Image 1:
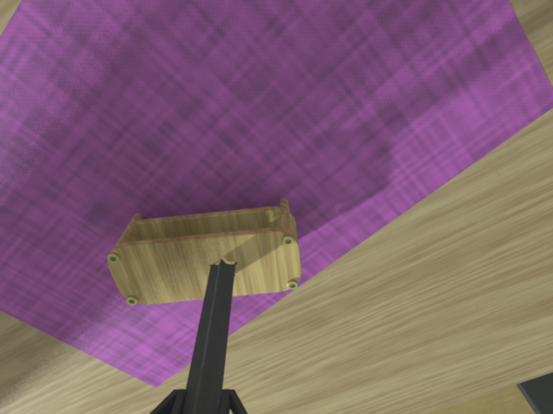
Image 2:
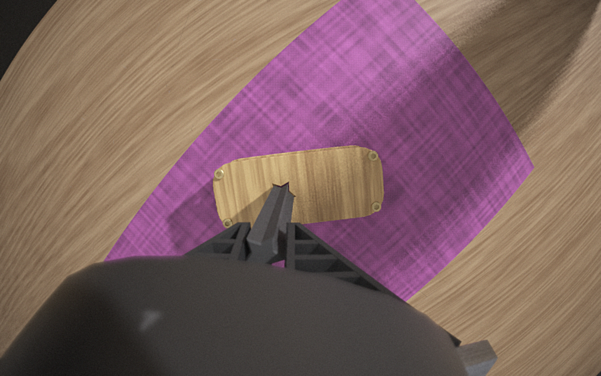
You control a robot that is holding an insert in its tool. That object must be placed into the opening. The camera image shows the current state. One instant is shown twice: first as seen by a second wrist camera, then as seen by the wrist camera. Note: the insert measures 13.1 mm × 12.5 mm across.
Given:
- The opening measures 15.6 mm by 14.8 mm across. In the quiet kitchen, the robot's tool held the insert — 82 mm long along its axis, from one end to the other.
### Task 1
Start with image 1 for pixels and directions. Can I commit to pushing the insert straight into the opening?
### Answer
Yes. It's lined up and straight, so guide it straight in.
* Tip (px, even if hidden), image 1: [223, 268]
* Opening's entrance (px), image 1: [224, 267]
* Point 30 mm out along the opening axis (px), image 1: [217, 312]
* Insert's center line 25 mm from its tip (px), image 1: [218, 304]
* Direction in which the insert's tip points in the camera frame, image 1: [-0.04, -0.50, 0.86]
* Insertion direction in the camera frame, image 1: [-0.03, -0.50, 0.86]
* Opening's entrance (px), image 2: [282, 193]
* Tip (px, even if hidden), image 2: [282, 194]
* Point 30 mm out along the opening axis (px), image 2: [277, 207]
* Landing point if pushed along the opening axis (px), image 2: [282, 193]
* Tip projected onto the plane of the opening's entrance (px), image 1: [223, 267]
